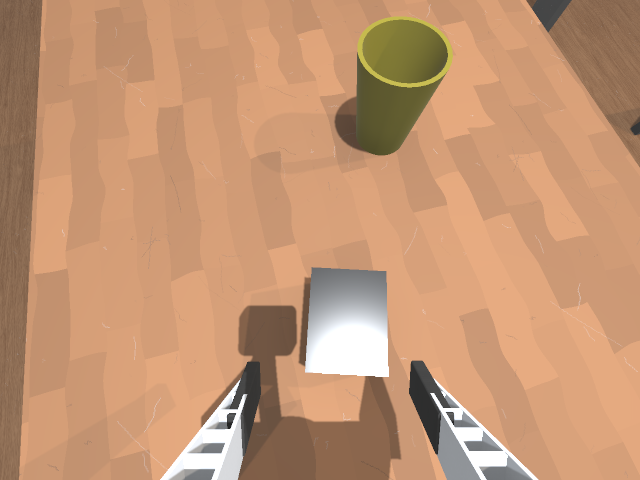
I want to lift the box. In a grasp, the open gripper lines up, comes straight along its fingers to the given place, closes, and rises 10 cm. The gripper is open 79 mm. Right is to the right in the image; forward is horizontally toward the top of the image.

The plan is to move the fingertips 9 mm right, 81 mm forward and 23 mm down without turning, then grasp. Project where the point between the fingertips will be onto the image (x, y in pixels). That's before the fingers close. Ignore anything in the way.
(344, 246)

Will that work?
No

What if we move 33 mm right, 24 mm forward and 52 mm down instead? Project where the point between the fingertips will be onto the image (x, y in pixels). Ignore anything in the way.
(377, 334)

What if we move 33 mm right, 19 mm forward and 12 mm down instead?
(389, 340)

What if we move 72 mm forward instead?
(333, 248)

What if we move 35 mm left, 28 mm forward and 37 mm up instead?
(260, 315)

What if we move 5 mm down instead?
(334, 376)

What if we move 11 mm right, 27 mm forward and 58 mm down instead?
(345, 330)

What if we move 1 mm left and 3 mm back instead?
(334, 383)
